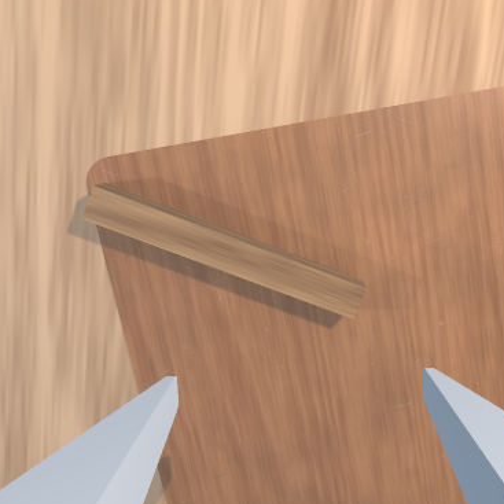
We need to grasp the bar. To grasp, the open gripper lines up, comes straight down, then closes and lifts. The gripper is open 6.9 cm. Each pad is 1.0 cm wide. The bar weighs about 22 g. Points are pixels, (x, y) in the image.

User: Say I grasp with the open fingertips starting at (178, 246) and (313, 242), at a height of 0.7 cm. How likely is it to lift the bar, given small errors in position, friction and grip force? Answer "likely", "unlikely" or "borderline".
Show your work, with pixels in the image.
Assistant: Way in: a finger hits the bar at (171, 251).
Answer: unlikely
